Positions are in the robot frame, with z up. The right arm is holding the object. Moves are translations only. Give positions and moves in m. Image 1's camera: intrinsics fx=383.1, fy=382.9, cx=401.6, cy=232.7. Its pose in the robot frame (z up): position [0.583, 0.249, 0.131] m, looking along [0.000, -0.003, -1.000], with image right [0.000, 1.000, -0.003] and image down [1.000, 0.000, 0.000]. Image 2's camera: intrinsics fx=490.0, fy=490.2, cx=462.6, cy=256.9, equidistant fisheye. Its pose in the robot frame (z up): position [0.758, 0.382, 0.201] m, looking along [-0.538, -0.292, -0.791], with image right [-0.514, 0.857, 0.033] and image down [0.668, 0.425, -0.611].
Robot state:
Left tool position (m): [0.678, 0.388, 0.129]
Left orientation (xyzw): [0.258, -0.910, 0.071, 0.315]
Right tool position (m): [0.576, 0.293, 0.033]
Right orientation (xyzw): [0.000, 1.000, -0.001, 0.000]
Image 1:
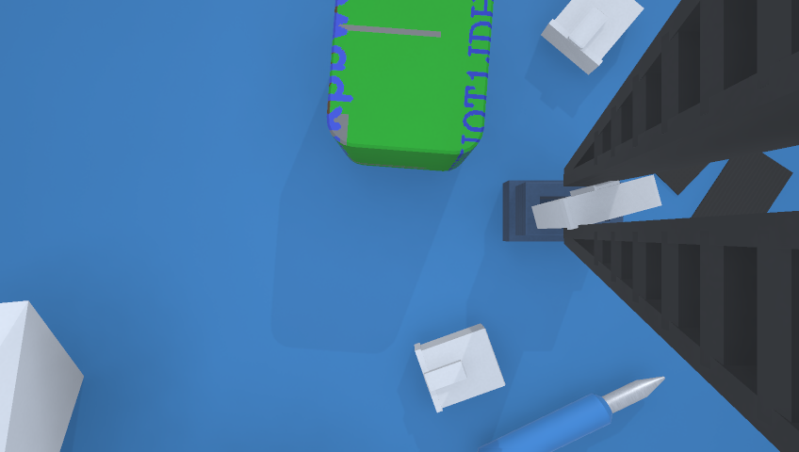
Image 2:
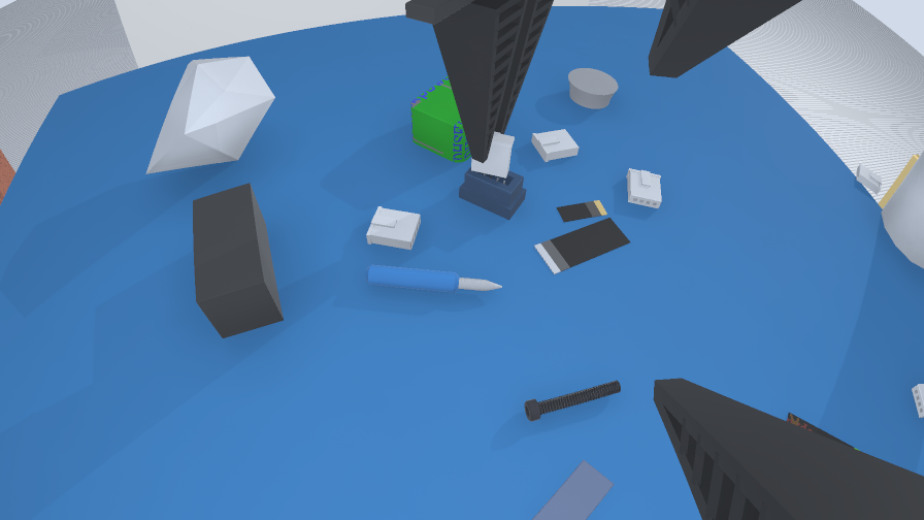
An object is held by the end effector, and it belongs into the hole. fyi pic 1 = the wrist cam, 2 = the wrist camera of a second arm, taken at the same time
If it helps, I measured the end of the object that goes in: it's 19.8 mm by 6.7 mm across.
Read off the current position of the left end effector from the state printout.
[0.678, 0.388, 0.129]

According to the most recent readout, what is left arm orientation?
[0.258, -0.910, 0.071, 0.315]

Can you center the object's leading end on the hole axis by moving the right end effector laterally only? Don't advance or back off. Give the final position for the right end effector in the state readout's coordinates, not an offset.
[0.576, 0.296, 0.033]

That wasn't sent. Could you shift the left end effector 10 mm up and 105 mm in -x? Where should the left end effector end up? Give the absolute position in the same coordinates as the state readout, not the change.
[0.573, 0.388, 0.139]
